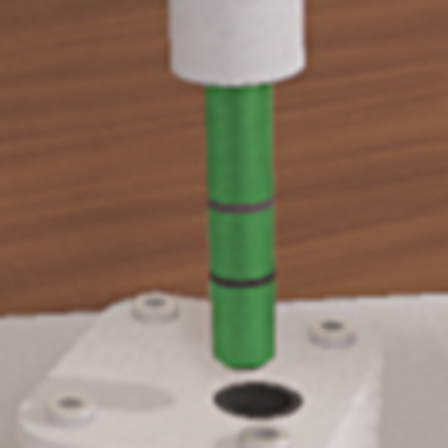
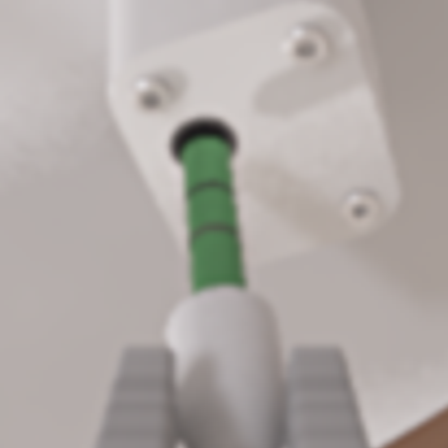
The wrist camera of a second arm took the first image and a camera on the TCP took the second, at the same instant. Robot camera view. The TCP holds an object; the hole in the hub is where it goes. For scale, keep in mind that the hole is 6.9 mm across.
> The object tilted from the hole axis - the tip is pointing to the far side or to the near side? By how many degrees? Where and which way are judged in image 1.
0 degrees

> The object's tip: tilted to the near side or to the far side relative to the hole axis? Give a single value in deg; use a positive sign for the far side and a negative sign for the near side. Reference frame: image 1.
0

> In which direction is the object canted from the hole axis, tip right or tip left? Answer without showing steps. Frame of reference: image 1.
right

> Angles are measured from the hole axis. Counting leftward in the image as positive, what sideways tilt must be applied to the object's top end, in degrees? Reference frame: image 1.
-2°

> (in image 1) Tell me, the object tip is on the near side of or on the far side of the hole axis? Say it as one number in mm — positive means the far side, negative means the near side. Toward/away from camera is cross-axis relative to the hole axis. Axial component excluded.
-1.7

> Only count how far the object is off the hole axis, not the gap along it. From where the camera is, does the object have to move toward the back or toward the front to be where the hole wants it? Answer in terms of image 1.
back
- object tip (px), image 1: (244, 362)
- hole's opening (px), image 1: (258, 400)
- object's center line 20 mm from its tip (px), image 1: (239, 167)
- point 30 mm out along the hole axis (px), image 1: (262, 109)
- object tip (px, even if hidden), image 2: (206, 155)
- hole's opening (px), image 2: (203, 144)
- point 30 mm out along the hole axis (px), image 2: (212, 314)
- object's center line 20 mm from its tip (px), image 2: (217, 265)
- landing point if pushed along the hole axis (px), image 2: (204, 130)
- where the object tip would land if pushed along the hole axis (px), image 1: (243, 407)

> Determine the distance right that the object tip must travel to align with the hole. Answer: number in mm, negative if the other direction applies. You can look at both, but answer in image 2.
-0.2
